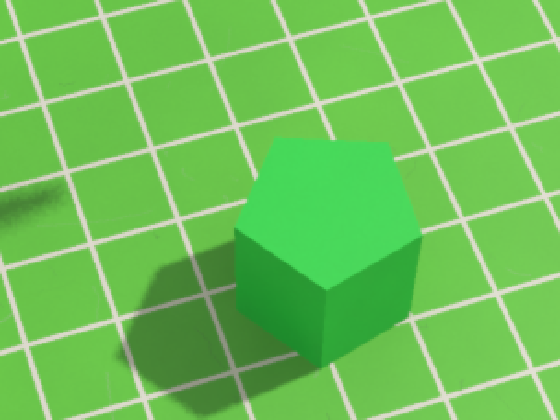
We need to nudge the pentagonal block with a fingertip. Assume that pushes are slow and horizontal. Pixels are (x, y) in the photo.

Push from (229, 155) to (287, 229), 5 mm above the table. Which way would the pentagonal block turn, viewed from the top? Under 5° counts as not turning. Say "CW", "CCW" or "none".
none
